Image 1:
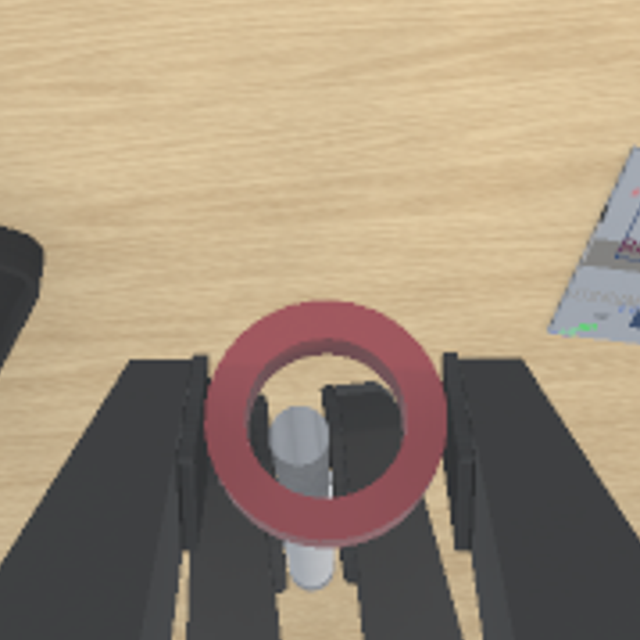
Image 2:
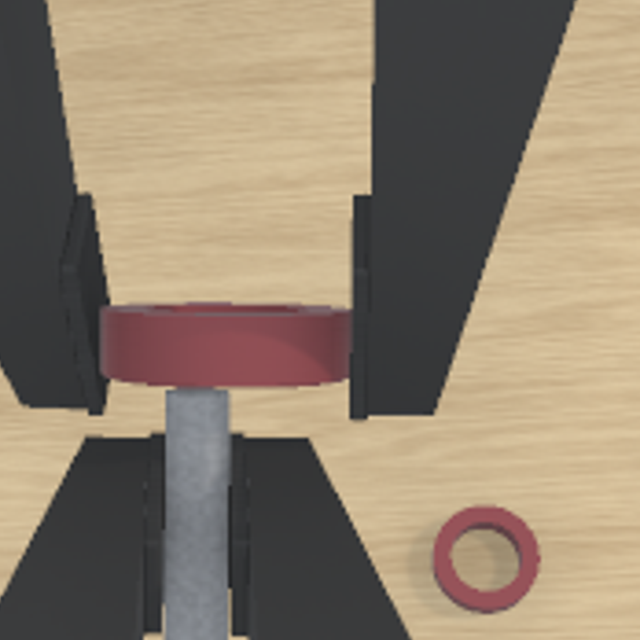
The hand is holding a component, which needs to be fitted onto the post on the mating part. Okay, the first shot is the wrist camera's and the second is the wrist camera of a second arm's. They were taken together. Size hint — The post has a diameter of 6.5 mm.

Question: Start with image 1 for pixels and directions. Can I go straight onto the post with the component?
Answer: Yes. It's lined up and straight, so slide it straight on.

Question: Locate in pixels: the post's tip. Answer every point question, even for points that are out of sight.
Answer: [299, 435]

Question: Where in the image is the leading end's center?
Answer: [325, 430]

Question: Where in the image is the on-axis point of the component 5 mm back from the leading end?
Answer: [325, 420]

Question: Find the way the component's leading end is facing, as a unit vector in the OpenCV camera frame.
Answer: [0.01, 0.29, 0.96]

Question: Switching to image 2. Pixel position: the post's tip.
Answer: [197, 391]

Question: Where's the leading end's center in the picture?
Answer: [226, 375]

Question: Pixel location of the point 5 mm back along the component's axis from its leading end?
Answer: [226, 325]

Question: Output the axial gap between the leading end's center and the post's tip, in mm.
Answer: 1.6 mm

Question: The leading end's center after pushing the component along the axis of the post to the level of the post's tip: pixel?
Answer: [226, 392]

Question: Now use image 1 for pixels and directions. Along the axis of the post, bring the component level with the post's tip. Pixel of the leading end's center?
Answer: [325, 433]
